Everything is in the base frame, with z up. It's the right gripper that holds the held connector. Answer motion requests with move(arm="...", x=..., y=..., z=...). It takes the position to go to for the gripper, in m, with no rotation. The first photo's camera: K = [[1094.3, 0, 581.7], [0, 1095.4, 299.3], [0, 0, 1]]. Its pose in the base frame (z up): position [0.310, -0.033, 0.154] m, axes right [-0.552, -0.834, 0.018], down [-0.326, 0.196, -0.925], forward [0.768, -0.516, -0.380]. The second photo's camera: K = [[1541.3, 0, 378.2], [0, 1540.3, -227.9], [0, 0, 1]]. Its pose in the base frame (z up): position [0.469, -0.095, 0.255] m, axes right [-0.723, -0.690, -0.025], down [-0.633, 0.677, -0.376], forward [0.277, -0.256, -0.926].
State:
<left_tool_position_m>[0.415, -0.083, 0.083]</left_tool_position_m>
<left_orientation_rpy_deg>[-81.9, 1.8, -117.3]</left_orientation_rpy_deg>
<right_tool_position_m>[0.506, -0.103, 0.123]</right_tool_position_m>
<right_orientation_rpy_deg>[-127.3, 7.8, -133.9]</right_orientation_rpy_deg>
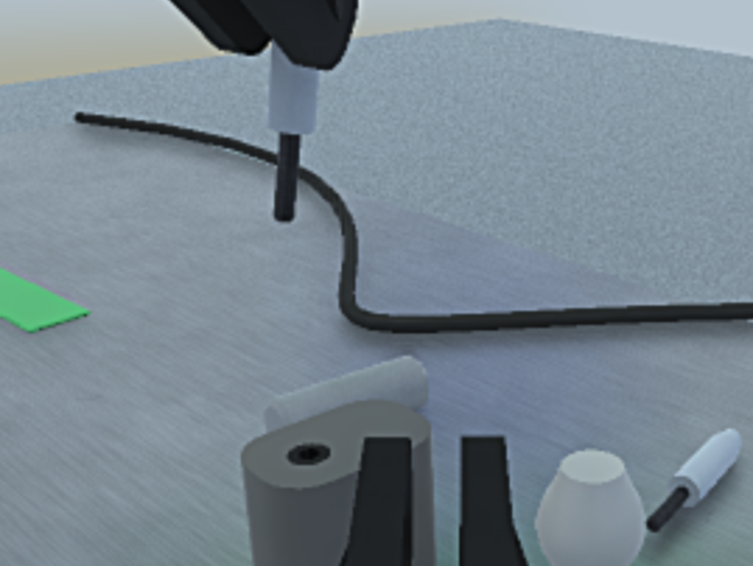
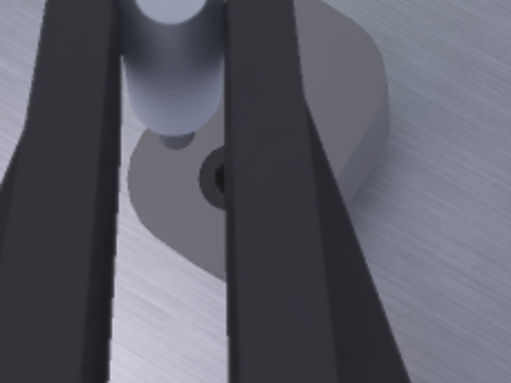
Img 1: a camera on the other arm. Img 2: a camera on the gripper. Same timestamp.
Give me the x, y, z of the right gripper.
[0.506, -0.103, 0.123]

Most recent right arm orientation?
[-127.3, 7.8, -133.9]

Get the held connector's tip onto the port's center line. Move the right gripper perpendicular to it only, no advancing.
move(arm="right", x=0.508, y=-0.104, z=0.123)

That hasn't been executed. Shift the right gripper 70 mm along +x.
move(arm="right", x=0.576, y=-0.103, z=0.123)
